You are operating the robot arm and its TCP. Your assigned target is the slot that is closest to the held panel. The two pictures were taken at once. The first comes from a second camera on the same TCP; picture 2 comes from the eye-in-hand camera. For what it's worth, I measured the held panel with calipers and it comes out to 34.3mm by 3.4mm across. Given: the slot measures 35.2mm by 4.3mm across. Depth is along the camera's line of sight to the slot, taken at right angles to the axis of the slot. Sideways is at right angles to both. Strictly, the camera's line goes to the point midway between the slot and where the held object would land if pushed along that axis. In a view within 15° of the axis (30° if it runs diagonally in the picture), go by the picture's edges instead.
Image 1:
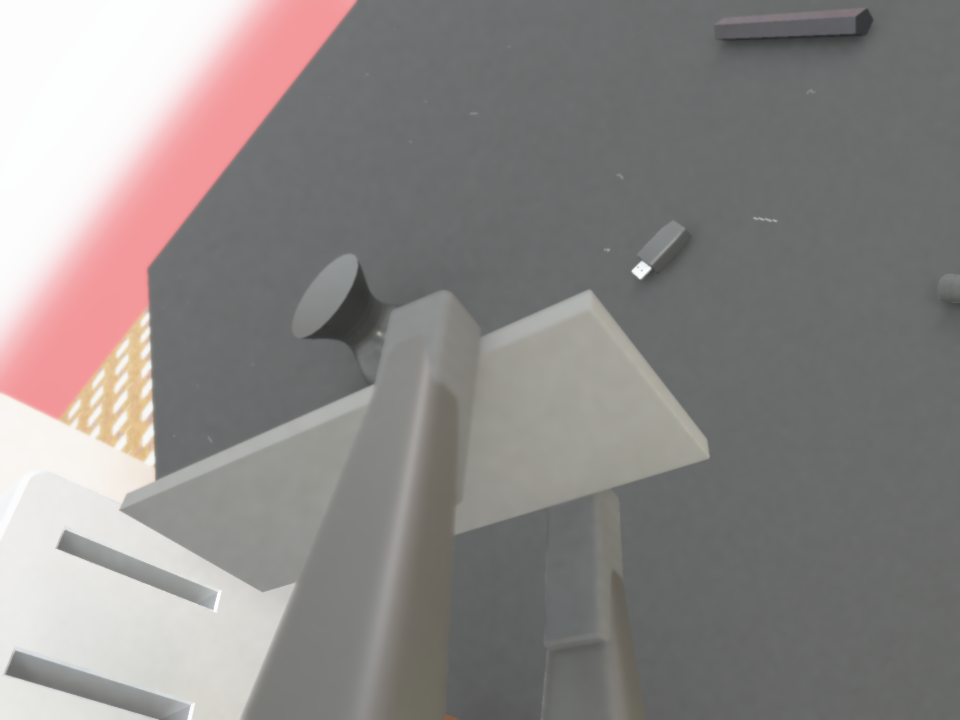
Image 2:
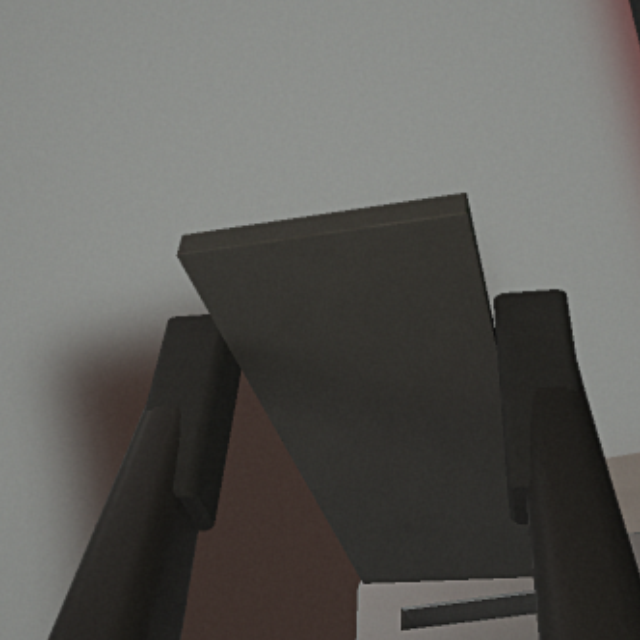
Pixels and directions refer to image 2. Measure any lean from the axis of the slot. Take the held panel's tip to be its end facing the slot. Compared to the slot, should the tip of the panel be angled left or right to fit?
Right.

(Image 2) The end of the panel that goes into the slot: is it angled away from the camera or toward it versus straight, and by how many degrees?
Away from the camera, 8°

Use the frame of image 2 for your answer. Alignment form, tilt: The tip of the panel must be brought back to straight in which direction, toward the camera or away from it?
The tip must be brought back 8° toward the camera.

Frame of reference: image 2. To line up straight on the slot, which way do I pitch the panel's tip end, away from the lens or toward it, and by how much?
Toward the lens, 8°

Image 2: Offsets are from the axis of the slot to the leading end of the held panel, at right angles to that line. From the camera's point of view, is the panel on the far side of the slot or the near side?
The near side

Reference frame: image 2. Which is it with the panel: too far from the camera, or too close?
Too close to the camera, 3 mm.

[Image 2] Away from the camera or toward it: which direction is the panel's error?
Toward the camera.

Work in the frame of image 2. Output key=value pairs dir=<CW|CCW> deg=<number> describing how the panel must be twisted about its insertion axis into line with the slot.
dir=CCW deg=2

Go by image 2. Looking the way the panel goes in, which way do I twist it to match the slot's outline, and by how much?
Counterclockwise, 2°

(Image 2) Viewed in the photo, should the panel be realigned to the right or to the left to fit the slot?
Right

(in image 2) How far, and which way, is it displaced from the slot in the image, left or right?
2 mm left
